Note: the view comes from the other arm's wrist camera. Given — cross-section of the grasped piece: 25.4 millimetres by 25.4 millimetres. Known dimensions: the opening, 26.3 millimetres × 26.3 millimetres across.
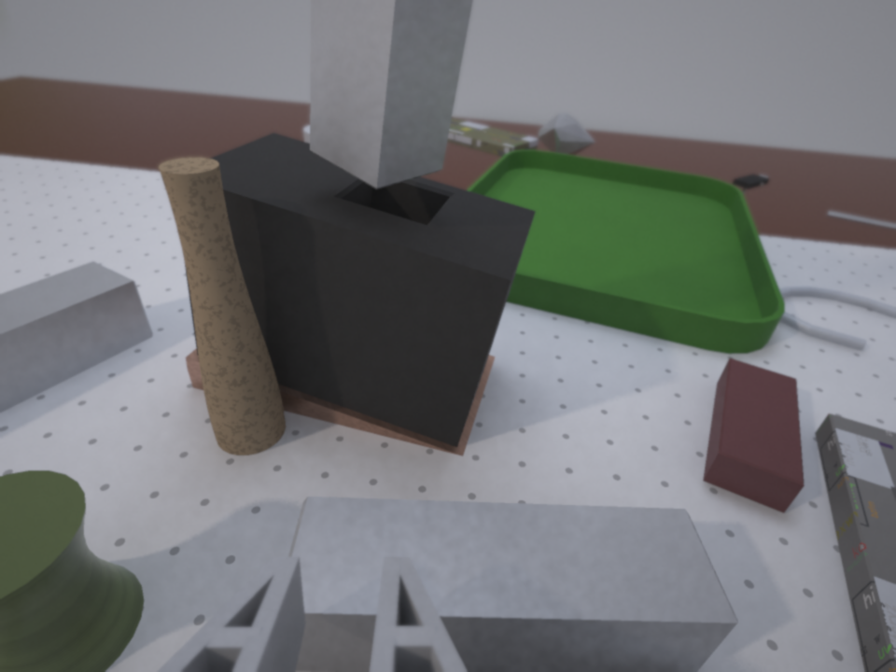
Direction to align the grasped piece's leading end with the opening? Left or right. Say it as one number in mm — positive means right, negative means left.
7.1

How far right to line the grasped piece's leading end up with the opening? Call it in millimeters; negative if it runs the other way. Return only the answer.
7.1

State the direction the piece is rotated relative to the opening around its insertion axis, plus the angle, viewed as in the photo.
clockwise, 24°

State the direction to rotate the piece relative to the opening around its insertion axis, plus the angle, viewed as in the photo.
counterclockwise, 24°

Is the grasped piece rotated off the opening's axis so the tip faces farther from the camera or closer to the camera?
Farther

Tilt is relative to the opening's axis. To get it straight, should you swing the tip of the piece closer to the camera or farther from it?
closer

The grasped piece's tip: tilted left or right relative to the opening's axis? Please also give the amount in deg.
Right, 1 deg

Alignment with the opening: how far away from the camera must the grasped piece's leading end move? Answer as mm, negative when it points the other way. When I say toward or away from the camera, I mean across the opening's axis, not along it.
7.4

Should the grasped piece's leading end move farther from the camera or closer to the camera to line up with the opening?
Farther

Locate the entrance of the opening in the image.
(398, 194)

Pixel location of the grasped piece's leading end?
(377, 163)

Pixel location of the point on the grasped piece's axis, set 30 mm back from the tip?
(389, 39)

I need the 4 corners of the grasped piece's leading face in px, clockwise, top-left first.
(315, 154), (378, 141), (436, 171), (376, 189)

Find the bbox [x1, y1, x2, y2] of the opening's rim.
[339, 170, 450, 223]

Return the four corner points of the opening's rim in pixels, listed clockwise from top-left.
(339, 196), (374, 170), (450, 193), (426, 223)

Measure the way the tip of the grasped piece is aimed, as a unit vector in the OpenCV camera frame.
[-0.18, 0.75, 0.63]

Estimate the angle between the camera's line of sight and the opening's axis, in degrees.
68 deg

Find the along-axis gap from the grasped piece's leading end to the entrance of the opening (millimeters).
10.9 mm

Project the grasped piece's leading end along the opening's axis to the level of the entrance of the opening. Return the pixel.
(373, 200)

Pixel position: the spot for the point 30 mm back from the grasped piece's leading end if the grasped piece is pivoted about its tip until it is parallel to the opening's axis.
(391, 39)

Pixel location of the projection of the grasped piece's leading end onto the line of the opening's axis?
(403, 158)
